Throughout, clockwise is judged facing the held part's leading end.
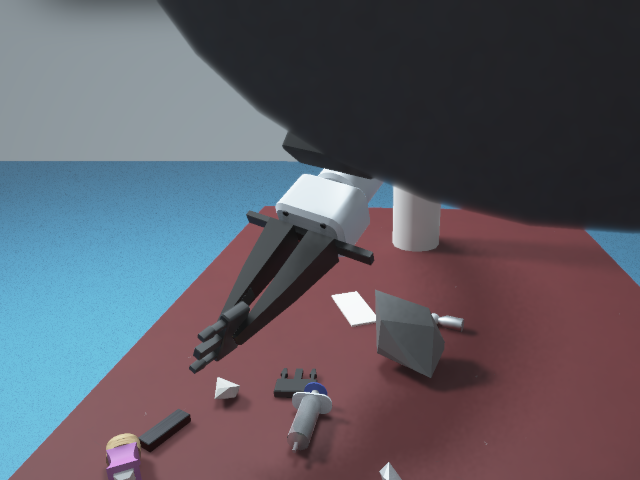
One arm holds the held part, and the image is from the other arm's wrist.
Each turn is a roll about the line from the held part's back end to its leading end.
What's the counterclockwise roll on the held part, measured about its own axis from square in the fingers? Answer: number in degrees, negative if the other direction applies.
-17
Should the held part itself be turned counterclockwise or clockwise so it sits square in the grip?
counterclockwise
